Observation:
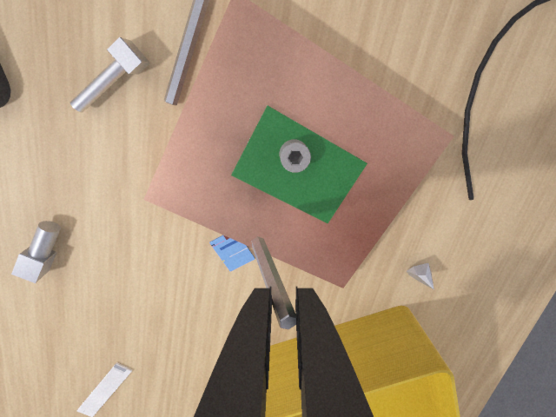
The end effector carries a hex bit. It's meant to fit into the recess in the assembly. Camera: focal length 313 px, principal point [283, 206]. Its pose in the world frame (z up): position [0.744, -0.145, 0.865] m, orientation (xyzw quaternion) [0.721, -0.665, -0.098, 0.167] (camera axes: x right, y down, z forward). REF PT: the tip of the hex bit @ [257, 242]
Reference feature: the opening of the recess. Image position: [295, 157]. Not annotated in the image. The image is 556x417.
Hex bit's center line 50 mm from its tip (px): [277, 294]
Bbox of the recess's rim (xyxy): [288, 151, 303, 164]

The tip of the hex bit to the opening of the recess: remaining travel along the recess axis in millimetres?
Can't tell exactly from nearly end-on: about 3 to 24 mm. A side view would help.
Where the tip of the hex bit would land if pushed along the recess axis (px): [257, 228]
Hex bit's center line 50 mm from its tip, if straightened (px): [258, 292]

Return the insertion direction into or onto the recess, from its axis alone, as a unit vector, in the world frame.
[0.00, 0.00, -1.00]

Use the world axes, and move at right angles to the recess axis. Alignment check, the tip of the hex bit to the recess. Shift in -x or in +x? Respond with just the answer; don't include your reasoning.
+x

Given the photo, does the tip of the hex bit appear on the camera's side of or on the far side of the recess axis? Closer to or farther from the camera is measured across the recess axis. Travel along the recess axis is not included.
Far side

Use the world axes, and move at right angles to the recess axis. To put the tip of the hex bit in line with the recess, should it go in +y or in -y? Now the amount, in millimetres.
-y, 21 mm

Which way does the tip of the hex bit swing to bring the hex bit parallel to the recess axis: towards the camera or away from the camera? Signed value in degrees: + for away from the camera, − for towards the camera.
5

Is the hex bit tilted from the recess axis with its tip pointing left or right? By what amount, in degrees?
Left, 10 degrees

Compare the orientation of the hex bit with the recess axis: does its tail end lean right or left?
Right

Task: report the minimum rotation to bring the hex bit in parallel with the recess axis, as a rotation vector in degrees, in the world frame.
[-11, 2, 0]
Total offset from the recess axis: 55 mm
